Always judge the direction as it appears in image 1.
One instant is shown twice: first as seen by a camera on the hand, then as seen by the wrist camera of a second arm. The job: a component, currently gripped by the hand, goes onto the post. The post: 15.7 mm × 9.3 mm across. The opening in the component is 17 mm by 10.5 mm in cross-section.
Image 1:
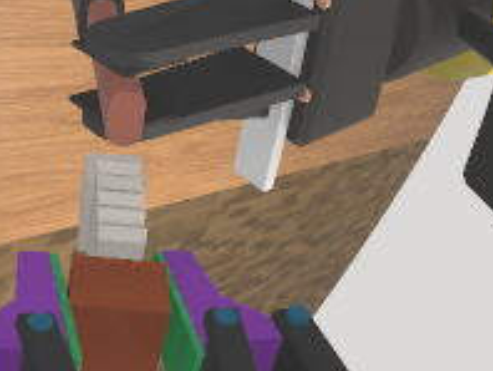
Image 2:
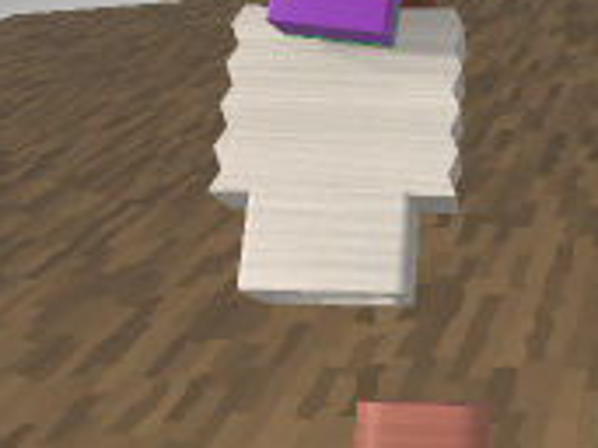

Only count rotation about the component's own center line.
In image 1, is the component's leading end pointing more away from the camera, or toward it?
Away

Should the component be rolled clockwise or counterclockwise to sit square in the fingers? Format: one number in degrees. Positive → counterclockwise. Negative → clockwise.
-0.8
